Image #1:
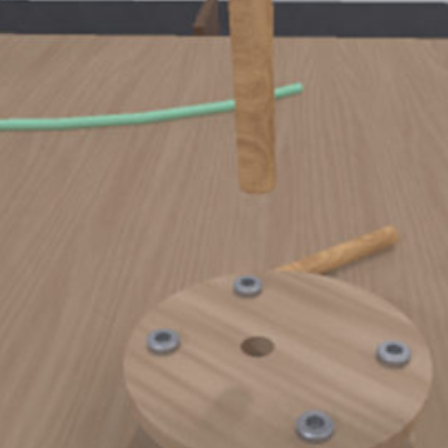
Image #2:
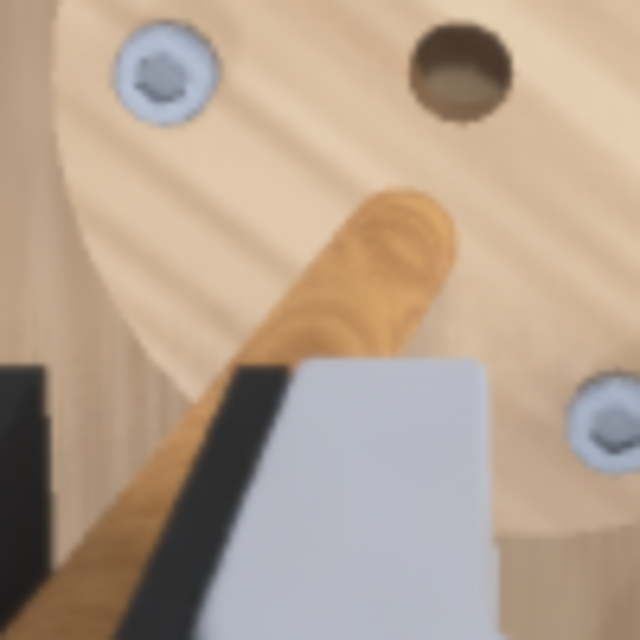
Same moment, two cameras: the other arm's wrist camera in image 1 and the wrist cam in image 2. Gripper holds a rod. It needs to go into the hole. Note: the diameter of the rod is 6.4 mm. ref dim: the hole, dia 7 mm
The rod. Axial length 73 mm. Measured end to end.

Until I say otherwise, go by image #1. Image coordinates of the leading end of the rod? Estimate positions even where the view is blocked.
[257, 189]

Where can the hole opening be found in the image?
[257, 346]

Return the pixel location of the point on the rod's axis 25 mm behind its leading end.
[251, 20]

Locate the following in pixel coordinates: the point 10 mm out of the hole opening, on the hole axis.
[257, 306]

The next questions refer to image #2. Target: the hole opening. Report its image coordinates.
[460, 72]

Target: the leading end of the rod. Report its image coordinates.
[402, 242]

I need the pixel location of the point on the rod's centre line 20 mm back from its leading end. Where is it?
[338, 331]

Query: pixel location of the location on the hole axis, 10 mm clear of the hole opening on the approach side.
[446, 116]

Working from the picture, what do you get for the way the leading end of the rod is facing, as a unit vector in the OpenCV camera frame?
[0.05, -0.05, 1.00]

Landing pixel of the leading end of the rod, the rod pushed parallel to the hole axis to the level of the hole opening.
[458, 71]

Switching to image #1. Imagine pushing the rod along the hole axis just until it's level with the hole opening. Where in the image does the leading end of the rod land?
[256, 346]

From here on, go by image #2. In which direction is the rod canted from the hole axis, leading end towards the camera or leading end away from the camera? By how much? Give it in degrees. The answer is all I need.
Away, 6°

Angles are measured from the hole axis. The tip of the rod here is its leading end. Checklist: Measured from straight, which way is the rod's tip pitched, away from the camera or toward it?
The tip is pitched 6° away from the camera.

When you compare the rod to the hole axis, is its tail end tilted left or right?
Left

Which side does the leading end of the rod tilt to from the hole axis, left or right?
Right
